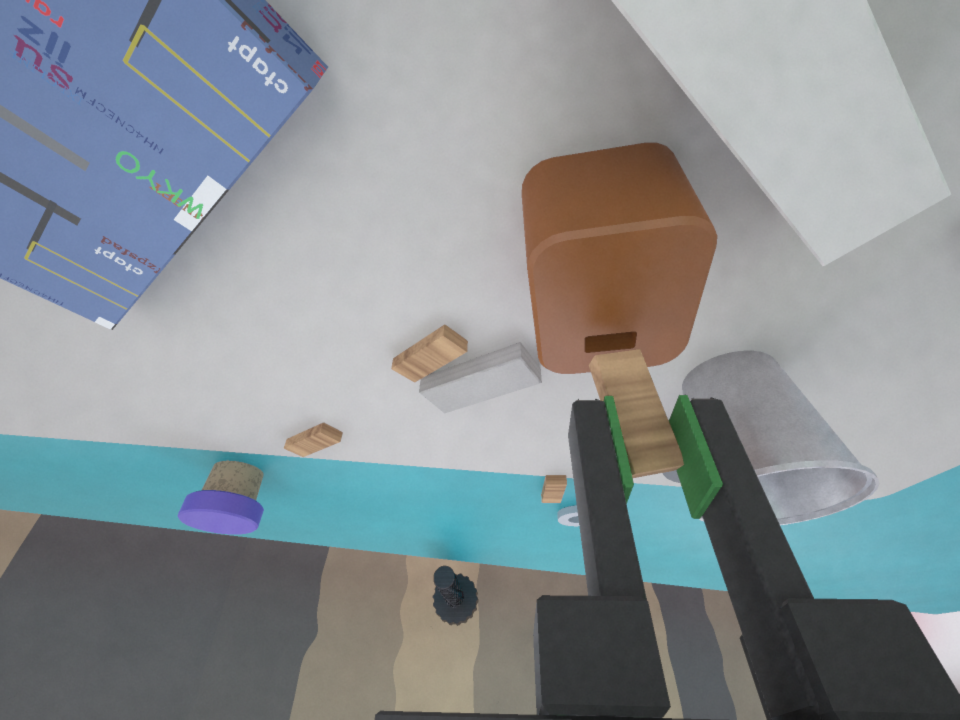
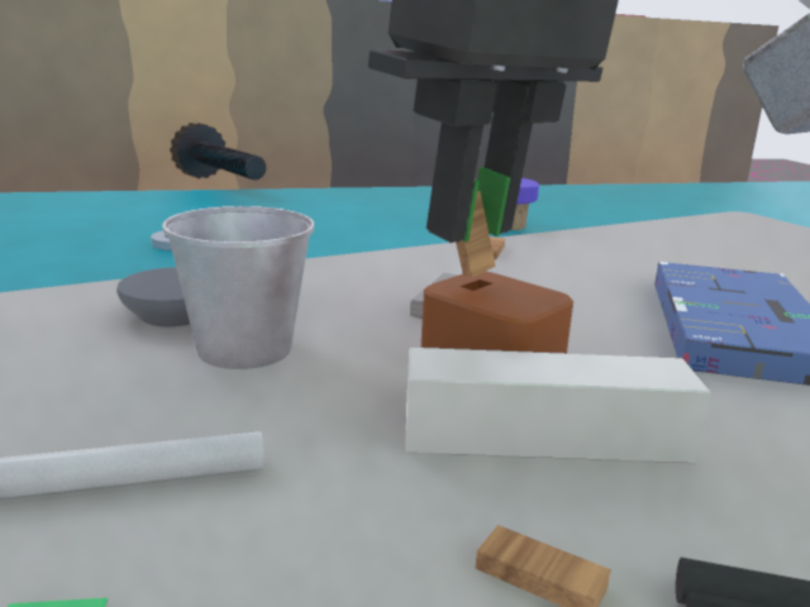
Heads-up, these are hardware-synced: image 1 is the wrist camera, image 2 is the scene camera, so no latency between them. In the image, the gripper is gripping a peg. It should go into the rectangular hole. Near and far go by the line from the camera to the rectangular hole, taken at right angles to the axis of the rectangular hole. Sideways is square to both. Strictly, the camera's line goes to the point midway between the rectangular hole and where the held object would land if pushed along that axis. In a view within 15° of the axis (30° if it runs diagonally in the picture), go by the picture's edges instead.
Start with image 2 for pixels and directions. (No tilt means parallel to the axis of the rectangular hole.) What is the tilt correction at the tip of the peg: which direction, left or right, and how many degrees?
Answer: Left, 16°
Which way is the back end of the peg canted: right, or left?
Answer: It's canted left.
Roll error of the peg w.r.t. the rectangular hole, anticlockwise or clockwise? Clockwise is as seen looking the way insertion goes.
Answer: clockwise
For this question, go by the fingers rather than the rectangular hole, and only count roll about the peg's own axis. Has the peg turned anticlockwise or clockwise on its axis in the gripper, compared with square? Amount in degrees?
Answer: 7 degrees clockwise
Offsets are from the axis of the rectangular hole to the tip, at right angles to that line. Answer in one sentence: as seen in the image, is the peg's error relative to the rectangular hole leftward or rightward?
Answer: Its error is rightward.
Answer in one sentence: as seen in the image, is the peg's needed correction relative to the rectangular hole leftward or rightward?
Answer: Its needed correction is leftward.
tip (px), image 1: [614, 357]
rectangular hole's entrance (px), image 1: [610, 342]
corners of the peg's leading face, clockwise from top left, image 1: [594, 355], [641, 349], [632, 359], [588, 366]
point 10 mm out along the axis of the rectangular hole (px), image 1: [616, 370]
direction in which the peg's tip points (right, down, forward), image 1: [-0.19, -0.87, 0.45]
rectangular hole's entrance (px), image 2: [476, 284]
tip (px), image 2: [479, 270]
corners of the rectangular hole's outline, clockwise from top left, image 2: [458, 286], [479, 279], [494, 283], [473, 290]
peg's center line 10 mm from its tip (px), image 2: [474, 247]
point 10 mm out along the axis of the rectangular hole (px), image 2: [478, 261]
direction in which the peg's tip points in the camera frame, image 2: [0.23, 0.92, 0.30]
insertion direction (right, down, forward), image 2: [-0.05, 0.94, 0.34]
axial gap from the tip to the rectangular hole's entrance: 6.2 mm
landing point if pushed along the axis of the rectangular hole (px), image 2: [478, 285]
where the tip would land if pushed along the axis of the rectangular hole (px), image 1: [610, 340]
